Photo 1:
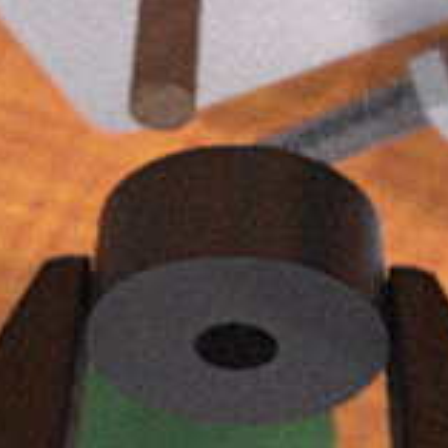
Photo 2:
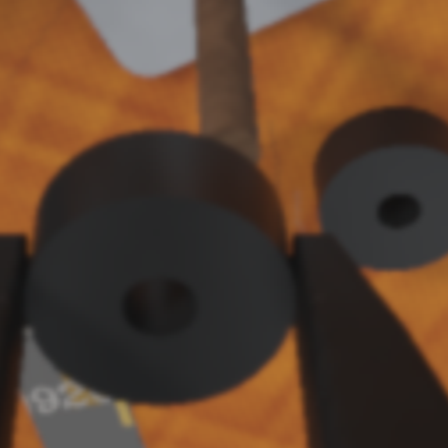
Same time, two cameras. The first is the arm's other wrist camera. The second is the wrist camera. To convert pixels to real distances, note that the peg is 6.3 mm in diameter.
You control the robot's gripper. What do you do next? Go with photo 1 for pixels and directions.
Tilt the held collar's rear end 2.2° nearer to the camera, pivoting on its leading end. Shift the held collar 7.2 mm to the left. Then guide it straight on.

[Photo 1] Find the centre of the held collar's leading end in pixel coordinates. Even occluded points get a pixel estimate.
(239, 233)

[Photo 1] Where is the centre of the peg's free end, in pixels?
(161, 108)

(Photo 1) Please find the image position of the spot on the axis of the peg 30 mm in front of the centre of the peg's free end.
(139, 396)

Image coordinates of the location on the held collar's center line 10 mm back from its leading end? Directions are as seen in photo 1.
(236, 336)

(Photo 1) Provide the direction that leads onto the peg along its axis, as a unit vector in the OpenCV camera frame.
[0.05, -0.67, 0.74]

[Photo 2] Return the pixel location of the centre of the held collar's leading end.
(159, 233)

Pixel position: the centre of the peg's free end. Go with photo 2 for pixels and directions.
(230, 154)

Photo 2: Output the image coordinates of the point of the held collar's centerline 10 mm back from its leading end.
(160, 300)

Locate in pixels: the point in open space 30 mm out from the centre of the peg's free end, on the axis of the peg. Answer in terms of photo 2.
(245, 356)

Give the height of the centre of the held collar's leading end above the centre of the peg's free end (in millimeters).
13.8

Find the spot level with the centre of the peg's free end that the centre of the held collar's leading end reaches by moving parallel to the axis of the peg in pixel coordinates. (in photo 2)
(159, 150)

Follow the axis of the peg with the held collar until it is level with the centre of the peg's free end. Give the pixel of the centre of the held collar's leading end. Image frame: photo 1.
(241, 113)

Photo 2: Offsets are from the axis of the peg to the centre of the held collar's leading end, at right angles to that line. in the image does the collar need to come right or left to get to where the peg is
right

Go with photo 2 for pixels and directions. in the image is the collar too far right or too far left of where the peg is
too far left
